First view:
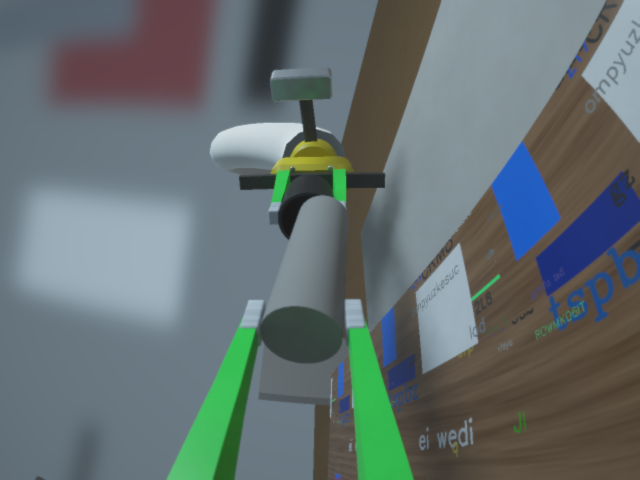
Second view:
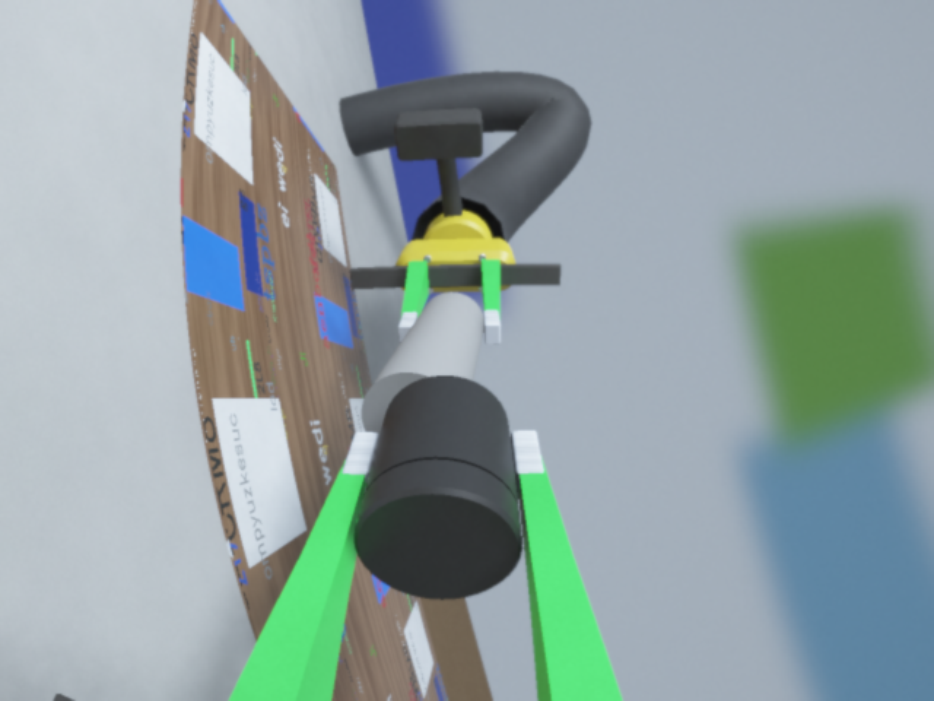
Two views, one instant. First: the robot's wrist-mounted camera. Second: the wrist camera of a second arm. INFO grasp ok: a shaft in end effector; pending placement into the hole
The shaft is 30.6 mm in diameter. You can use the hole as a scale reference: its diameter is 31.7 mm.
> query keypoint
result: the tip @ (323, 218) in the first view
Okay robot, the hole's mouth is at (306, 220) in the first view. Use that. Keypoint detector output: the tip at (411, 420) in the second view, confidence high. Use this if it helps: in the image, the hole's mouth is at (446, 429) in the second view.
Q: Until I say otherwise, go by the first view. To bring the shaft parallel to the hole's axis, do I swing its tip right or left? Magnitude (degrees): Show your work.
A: Tip at (323, 218)
50 mm back along its center line: (314, 264)
If it were straight, that would be at (323, 256)
The difference has a component of 8.5 px left
At about 2.1 px/mm, that's 8.5 / 2.1 = 4.0 mm
Its back end leans asin(4.0 / 50) = 5° that way, so its tip points right
Answer: left, 5°
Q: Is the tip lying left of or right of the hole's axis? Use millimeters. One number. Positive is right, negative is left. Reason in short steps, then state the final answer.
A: Tip at (323, 218), hole at (306, 220)
Gap along the axis ≈ 2.5 mm
Pushed straight in, it lands at (323, 217)
Its miss has a component of 16.4 px right
Scale that way ≈ 1.63 px/mm
Offset = 16.4 / 1.63 = 10.1 mm
Answer: +10.1
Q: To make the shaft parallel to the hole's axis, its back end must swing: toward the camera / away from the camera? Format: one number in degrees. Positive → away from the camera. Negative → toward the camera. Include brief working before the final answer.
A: If it were straight, the shaft would be seen about 21° from end-on
It's seen about 27° from end-on
Its back end leans 27 - 21 = 6° away from the camera, so its tip points toward the camera
Answer: -6
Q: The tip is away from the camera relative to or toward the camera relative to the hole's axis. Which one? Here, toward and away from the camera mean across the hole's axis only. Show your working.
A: The first view: tip at (323, 218), hole at (306, 220)
The second view: tip at (411, 420), hole at (446, 429)
Let g be the gap along the axis, d the offset away from the first view's camera, and s the offset to the right in the first view
s ≈ 10.1 mm
In the first view it looks -1.9 mm out along the axis: 0.36 g + 0.93 d - 0.06 s = -1.9
In the second view it looks 1.9 mm out along the axis: 0.56 g - 0.81 d - 0.15 s = 1.9
Solving: g = 2.6 mm, d = -2.4 mm
Answer: toward
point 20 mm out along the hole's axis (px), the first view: (305, 232)
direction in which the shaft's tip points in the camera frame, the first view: [0.09, -0.49, 0.86]
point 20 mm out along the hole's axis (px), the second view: (448, 395)
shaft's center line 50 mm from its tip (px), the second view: (436, 359)
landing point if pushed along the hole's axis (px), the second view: (410, 425)
